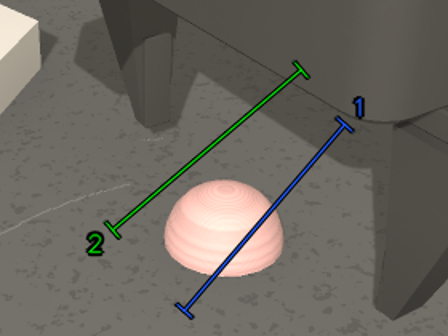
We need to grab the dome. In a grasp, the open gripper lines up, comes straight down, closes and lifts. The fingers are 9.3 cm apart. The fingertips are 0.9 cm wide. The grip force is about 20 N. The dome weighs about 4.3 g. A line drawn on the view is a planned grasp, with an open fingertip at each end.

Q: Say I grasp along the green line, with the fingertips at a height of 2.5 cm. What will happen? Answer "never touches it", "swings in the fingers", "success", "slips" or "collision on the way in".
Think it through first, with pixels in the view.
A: Open fingertips: [112, 230] and [301, 70]
Way in: clear.
Between the pads: nothing. They close 1.0 cm short of it.
Answer: never touches it
